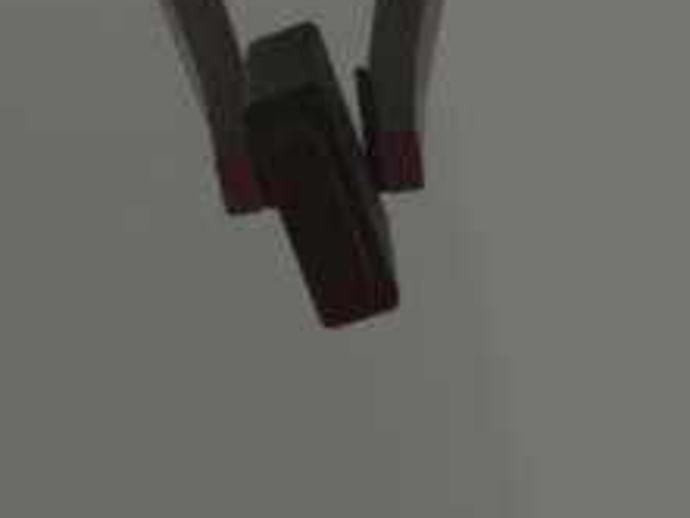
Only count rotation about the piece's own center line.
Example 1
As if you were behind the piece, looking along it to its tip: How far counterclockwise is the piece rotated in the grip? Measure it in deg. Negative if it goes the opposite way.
-11

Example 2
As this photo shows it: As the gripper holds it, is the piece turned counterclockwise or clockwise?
Counterclockwise

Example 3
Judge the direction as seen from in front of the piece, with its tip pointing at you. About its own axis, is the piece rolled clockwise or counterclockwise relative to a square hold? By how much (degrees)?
Counterclockwise, 11 degrees

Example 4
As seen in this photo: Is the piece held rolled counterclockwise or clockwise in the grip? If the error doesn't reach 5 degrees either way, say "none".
Counterclockwise
